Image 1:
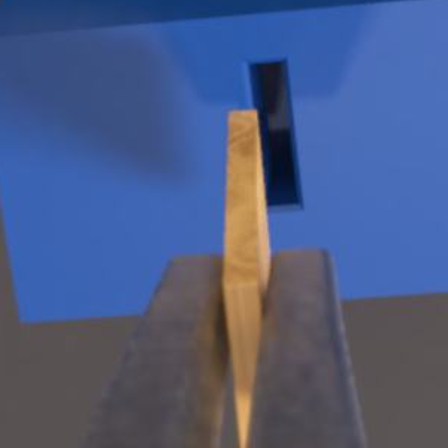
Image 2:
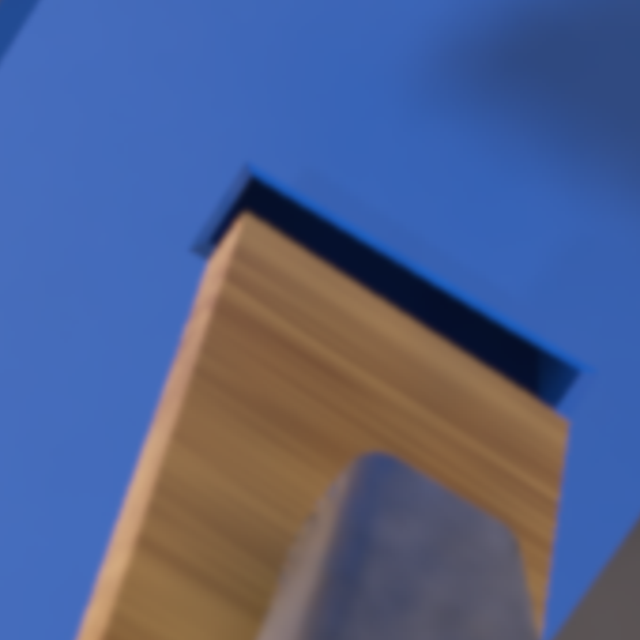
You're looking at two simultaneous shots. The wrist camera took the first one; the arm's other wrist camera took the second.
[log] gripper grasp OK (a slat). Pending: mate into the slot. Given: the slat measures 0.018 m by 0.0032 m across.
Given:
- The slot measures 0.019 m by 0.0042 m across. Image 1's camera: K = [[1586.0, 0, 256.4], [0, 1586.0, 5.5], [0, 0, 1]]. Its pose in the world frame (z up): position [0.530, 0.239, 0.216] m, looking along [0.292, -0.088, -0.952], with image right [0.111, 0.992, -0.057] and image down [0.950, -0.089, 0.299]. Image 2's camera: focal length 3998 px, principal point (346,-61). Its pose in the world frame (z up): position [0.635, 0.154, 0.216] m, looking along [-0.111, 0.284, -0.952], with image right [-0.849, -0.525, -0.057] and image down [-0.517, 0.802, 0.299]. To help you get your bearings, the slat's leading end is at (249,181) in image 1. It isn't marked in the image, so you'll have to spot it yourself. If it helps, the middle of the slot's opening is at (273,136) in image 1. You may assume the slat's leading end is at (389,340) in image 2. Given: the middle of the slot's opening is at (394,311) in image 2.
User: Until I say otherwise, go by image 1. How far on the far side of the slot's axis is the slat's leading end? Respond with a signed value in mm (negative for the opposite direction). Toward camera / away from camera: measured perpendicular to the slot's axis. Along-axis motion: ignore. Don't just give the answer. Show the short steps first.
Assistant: Image 1: tip at (249,181), slot at (273,136)
Image 2: tip at (389,340), slot at (394,311)
Let g be the gap along the axis, d the offset away from image 1's camera, and s the offset to the right in image 1
s ≈ -2.1 mm
In image 1 it looks 5.5 mm out along the axis: 0.38 g + 0.93 d + 0.01 s = 5.5
In image 2 it looks 1.4 mm out along the axis: 0.39 g - 0.58 d + 0.71 s = 1.4
Solving: g = 10.1 mm, d = 1.8 mm
Answer: 1.8
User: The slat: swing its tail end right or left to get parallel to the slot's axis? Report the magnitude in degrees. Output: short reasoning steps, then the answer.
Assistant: Tip at (249,181)
30 mm back along its center line: (249,309)
If it were straight, that would be at (230,303)
The difference has a component of 19.3 px right
At about 10.11 px/mm, that's 19.3 / 10.11 = 1.9 mm
Its tail end leans asin(1.9 / 30) = 4° that way, so its tip points left
Answer: Left, 4 degrees
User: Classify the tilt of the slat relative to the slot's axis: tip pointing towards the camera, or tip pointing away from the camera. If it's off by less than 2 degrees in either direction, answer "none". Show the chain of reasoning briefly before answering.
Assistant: Tip at (249,181)
30 mm back along its center line: (249,309)
If it were straight, that would be at (230,303)
The difference has a component of 3.0 px away from the camera
At about 9.05 px/mm, that's 3.0 / 9.05 = 0.3 mm
Its tail end leans asin(0.3 / 30) = 1° that way, so its tip points towards the camera
Answer: none
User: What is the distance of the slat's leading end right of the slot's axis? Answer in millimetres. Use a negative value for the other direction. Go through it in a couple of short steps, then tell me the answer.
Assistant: Tip at (249,181), slot at (273,136)
Gap along the axis ≈ 10.1 mm
Pushed straight in, it lands at (254,148)
Its miss has a component of 17.1 px left
Scale that way ≈ 8.15 px/mm
Offset = 17.1 / 8.15 = 2.1 mm
Answer: -2.1
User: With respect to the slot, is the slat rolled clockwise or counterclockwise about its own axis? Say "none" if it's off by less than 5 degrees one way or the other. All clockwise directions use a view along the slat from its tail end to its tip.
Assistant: none
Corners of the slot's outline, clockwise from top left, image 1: (247,65), (282,62), (298,206), (264,209)
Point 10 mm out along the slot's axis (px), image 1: (269,169)
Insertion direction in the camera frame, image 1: [0.06, -0.30, 0.95]
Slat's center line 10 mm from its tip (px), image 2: (367,438)
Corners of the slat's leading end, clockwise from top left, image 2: (245,210), (570,419), (532,469), (209,261)
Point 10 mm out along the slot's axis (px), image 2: (384,395)
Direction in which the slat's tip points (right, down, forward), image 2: [0.11, -0.33, 0.94]
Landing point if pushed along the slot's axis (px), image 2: (399,259)
